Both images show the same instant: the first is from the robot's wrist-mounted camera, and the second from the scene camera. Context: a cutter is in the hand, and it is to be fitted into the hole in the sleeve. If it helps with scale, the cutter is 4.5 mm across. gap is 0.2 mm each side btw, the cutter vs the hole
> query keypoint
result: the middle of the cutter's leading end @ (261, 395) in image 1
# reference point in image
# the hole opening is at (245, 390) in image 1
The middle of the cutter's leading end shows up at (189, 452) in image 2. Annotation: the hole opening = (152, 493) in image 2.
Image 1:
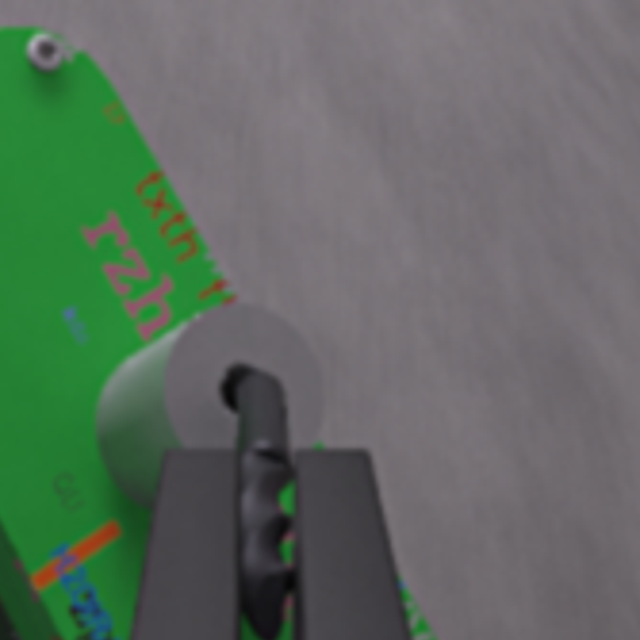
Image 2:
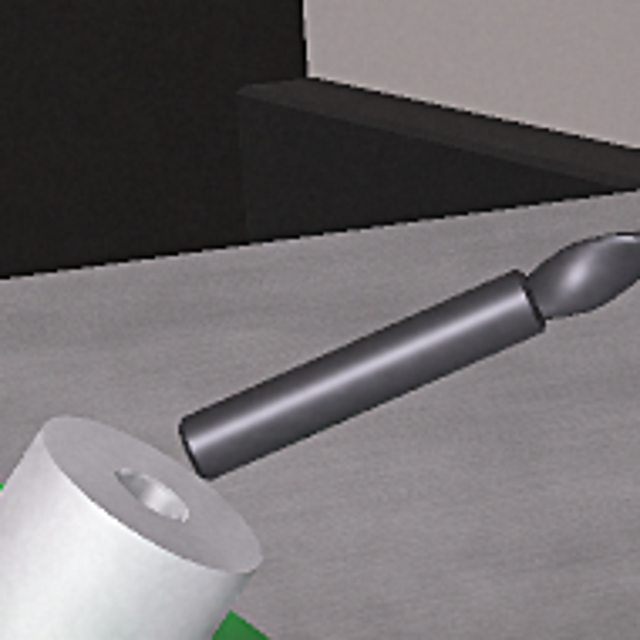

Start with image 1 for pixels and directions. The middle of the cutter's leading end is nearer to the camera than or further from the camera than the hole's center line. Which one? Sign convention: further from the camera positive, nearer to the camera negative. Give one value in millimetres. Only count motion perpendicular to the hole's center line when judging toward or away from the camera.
-0.4

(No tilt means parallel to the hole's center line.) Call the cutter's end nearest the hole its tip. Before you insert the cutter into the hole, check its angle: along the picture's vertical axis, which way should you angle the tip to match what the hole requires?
Down

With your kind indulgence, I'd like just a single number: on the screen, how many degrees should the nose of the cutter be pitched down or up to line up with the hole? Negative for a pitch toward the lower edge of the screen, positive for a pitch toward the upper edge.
-12°

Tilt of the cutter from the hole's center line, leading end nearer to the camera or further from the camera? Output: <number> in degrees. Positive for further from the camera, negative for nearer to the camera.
31

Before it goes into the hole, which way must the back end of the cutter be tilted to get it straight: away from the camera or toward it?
The back end must be tilted 31° away from the camera.

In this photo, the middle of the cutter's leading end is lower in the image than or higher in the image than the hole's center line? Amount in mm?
Lower, 1.0 mm

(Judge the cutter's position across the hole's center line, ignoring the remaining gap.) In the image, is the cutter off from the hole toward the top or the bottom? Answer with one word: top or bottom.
bottom
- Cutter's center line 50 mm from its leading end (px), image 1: (269, 585)
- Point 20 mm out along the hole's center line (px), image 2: (319, 241)
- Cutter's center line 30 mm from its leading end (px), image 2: (615, 262)
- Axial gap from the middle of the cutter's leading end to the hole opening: 3.4 mm
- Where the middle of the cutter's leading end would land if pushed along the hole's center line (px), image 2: (161, 494)
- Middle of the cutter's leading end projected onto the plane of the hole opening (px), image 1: (247, 402)

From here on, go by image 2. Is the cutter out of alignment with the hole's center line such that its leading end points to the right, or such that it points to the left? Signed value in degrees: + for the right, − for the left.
-32

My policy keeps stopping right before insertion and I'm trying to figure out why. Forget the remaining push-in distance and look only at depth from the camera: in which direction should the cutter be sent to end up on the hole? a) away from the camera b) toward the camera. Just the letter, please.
b

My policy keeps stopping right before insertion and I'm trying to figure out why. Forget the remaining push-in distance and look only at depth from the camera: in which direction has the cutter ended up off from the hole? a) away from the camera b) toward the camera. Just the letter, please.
a
